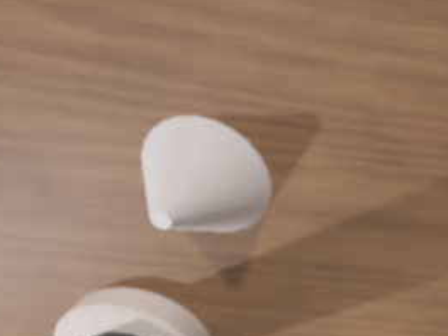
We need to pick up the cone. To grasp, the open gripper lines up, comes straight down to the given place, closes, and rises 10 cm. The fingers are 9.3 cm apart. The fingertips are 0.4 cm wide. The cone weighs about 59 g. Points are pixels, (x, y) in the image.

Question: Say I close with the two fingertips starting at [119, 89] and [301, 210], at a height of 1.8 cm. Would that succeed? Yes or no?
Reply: No
